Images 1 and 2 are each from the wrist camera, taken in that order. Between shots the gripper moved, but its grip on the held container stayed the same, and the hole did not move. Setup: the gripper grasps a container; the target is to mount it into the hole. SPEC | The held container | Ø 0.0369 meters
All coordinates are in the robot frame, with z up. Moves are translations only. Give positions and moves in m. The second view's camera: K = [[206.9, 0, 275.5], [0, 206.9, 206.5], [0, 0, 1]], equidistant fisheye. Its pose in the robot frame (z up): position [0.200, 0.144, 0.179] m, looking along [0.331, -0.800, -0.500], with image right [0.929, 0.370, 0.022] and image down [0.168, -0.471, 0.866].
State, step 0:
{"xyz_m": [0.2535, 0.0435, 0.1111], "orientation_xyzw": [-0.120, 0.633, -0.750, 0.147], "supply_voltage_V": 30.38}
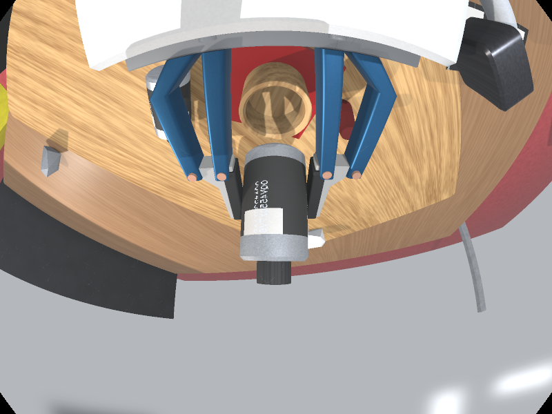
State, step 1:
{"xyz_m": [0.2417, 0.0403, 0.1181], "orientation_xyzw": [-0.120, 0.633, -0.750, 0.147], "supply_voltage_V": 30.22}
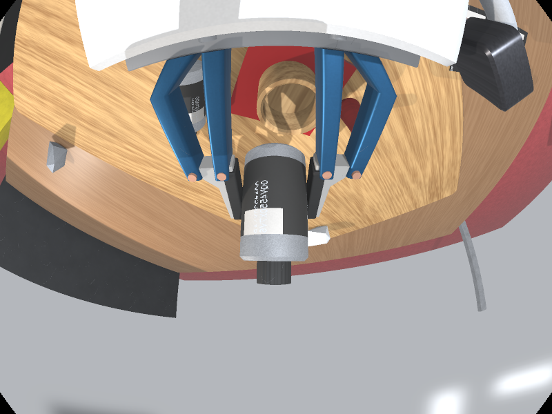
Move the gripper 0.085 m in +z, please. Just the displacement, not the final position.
[0.0000, 0.0000, 0.0850]
